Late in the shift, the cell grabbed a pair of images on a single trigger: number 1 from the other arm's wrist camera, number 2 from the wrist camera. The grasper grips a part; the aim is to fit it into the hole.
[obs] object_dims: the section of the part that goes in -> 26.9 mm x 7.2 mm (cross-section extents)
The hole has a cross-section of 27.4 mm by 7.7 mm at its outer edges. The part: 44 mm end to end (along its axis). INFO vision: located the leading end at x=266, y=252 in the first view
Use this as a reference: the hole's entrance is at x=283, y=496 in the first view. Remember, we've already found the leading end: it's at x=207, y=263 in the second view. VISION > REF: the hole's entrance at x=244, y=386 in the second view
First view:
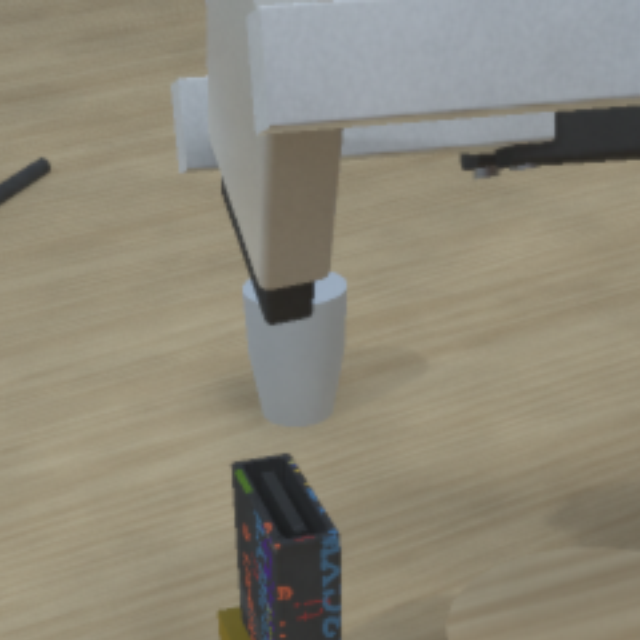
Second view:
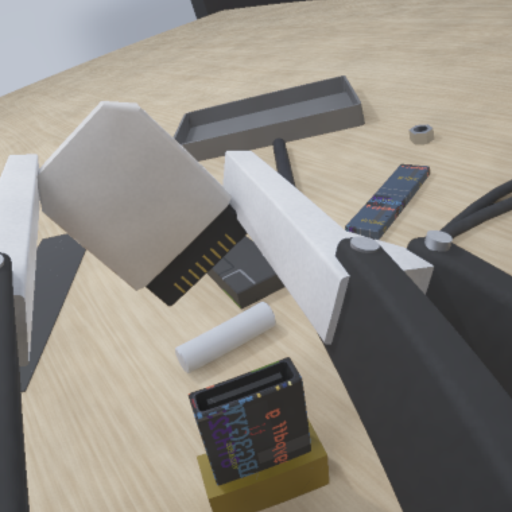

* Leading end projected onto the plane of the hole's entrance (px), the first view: x=276, y=499
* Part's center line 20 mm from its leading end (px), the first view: x=269, y=142
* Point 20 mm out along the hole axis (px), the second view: x=230, y=332
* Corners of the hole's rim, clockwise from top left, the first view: x=241, y=464, x=283, y=457, x=328, y=531, x=283, y=539
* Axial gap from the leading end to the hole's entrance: 41.0 mm
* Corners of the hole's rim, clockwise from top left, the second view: x=193, y=394, x=285, y=360, x=295, y=377, x=199, y=412
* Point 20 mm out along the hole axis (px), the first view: x=278, y=383

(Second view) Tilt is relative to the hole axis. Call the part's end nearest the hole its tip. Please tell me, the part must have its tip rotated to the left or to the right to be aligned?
To the left.

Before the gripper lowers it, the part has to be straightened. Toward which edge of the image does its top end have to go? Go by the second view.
Right
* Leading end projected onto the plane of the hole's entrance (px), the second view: x=240, y=384

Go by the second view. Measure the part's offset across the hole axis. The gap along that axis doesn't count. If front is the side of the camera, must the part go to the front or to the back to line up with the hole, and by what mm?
To the front, 1.3 mm.

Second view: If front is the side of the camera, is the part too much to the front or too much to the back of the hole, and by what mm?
Too much to the back, 1.3 mm.

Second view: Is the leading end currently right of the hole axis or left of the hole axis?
Left

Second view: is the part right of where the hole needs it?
no
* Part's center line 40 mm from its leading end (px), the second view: x=82, y=150
